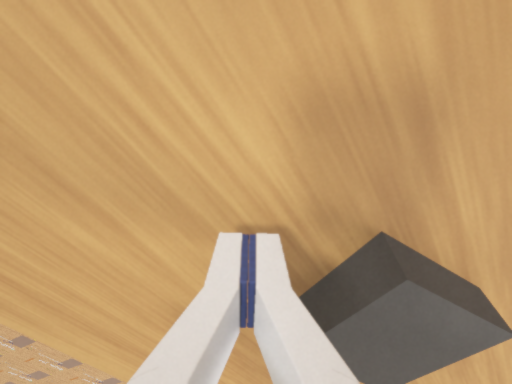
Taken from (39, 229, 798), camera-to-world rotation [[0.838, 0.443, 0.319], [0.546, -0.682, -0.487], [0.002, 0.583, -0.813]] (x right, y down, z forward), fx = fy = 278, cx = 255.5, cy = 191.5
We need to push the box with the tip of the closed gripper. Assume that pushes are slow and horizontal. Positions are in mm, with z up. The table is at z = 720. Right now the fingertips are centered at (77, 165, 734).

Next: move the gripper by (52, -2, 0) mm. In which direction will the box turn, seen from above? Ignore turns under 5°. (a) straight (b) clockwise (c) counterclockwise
a

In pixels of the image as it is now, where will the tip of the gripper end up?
(354, 307)

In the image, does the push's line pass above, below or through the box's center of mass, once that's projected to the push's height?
Through it
